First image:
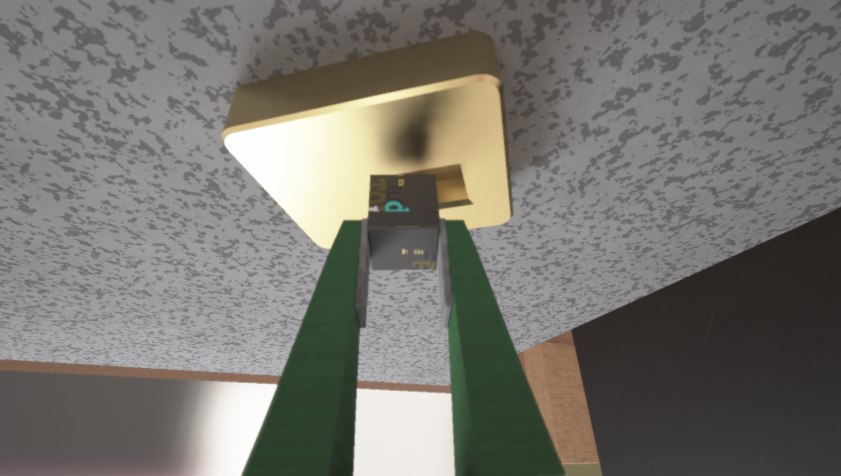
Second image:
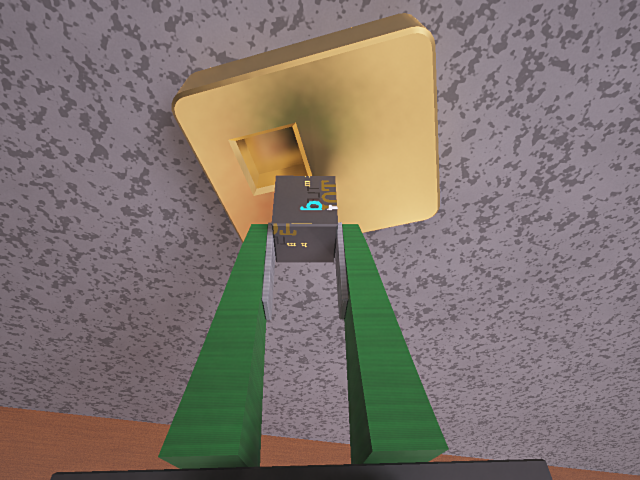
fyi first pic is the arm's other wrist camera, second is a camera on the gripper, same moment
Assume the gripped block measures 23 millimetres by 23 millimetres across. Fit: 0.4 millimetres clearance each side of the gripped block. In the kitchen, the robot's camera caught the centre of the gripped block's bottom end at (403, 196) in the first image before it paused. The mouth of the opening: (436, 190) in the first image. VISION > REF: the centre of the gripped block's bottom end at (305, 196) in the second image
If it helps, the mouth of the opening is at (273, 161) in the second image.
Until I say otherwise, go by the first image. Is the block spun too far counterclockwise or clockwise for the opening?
Clockwise

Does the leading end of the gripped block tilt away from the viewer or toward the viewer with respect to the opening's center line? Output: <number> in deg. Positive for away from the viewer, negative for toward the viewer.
+9

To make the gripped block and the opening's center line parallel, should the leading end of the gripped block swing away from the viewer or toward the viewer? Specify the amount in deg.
Toward, 9°

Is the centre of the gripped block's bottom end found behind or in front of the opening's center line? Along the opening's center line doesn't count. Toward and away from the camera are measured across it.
In front

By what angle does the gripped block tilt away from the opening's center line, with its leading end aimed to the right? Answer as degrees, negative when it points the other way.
-1

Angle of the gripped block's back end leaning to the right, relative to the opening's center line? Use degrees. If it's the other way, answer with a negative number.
+1
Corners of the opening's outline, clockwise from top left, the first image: (399, 177), (460, 166), (468, 202), (414, 210)
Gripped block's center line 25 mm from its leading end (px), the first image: (404, 248)
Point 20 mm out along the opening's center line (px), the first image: (438, 232)
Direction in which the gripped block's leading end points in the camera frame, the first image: [-0.04, -0.77, 0.64]
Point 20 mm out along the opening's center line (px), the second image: (269, 189)
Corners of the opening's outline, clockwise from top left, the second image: (234, 143), (292, 128), (308, 179), (256, 191)
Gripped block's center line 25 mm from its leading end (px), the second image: (305, 243)
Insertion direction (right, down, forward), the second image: [-0.03, -0.67, 0.74]
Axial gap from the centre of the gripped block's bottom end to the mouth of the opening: 10.4 mm
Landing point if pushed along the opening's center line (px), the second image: (305, 182)
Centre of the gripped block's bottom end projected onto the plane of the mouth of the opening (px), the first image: (403, 174)
